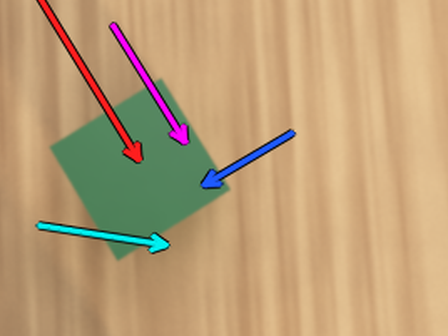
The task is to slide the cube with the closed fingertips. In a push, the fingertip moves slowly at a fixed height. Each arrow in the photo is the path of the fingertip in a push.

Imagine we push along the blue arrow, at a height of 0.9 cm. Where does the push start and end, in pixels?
From [292, 133] to [204, 184]

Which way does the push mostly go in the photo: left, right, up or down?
left

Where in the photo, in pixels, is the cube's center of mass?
[144, 168]

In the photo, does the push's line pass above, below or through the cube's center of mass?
Below it

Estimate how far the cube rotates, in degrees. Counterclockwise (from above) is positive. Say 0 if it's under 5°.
-29
